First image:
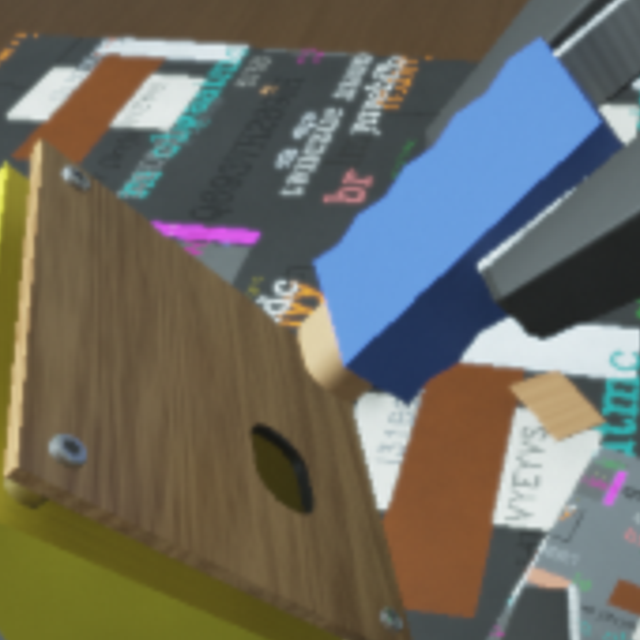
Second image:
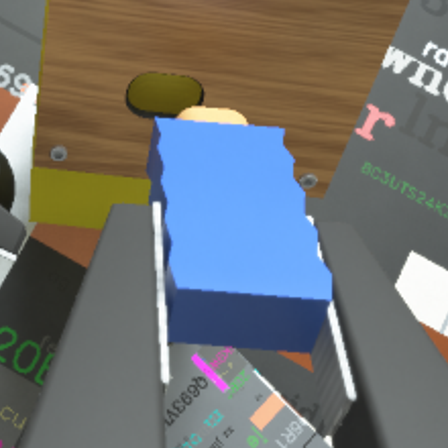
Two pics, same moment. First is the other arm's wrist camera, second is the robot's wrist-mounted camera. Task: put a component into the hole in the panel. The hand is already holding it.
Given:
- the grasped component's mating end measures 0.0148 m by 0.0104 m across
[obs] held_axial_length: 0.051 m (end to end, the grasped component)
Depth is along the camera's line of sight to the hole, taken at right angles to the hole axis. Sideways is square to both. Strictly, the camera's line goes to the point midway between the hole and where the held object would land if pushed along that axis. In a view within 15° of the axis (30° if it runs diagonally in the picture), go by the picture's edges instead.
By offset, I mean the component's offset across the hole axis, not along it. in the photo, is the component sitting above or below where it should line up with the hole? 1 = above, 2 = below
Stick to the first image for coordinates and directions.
1

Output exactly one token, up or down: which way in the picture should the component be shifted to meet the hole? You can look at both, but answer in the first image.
down

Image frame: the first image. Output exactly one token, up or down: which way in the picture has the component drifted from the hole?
up

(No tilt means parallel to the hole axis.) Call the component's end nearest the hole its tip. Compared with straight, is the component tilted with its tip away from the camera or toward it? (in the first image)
It's tilted with its tip away from the camera.

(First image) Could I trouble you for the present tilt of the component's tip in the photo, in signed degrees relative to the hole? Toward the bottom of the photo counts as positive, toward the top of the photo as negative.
+4.4°

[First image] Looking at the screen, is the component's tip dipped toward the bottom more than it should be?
Yes
